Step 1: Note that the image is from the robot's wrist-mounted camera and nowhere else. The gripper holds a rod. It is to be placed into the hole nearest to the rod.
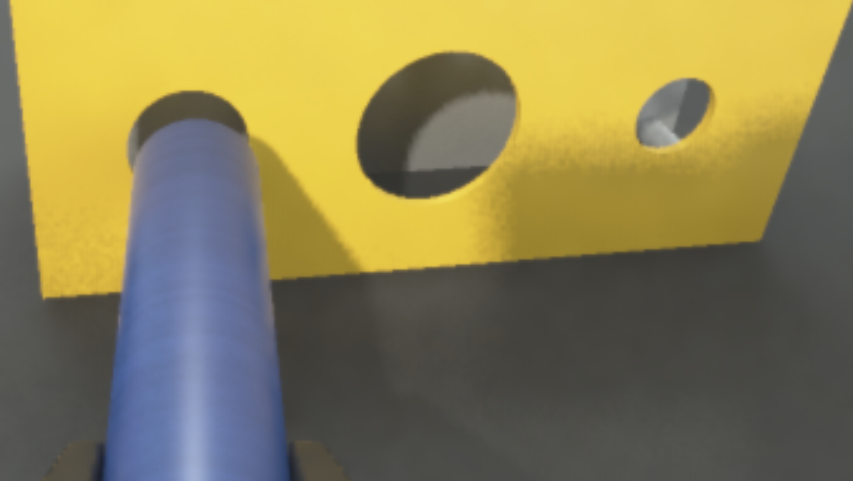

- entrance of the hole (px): (188, 148)
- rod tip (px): (196, 176)
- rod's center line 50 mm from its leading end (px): (196, 421)
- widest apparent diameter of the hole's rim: 124 px
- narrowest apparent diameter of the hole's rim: 110 px
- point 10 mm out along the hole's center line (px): (198, 181)
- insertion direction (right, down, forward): [-0.14, -0.59, 0.80]
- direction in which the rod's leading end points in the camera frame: [0.00, -0.60, 0.80]
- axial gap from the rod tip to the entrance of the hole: 9 mm
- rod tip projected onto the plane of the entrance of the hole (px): (187, 146)
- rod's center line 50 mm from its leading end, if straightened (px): (264, 417)
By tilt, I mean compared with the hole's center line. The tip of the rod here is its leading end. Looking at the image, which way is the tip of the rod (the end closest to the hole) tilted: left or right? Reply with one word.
right
